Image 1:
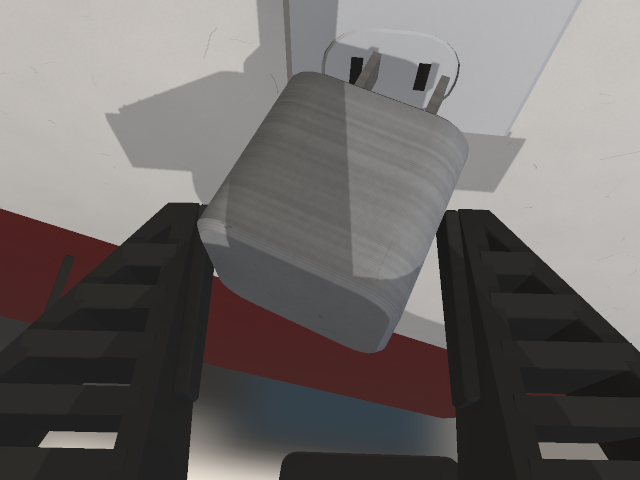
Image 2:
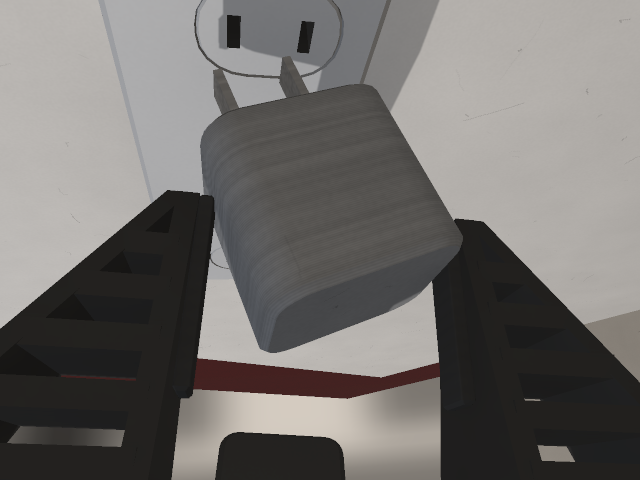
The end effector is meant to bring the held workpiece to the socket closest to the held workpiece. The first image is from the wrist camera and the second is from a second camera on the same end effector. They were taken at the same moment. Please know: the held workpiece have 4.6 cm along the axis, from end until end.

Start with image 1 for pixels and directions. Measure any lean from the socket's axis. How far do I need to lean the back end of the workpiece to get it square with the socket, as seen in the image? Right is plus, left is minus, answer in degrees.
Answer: 19°
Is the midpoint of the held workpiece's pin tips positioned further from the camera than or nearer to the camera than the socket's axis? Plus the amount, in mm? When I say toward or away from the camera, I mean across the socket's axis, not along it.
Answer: nearer, 5 mm
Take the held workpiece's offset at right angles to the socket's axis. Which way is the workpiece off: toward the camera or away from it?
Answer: Toward the camera, 5 mm.
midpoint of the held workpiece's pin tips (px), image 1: (409, 75)
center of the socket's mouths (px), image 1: (388, 74)
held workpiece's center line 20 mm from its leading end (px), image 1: (365, 159)
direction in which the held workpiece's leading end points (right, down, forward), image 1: [0.43, -0.81, 0.39]
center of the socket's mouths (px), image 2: (270, 35)
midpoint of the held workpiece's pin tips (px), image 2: (251, 74)
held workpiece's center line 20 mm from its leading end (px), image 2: (292, 161)
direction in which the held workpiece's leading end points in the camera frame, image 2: [-0.39, -0.84, 0.37]
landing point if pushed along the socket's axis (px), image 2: (250, 55)
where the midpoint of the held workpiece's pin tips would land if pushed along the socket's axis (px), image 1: (409, 56)
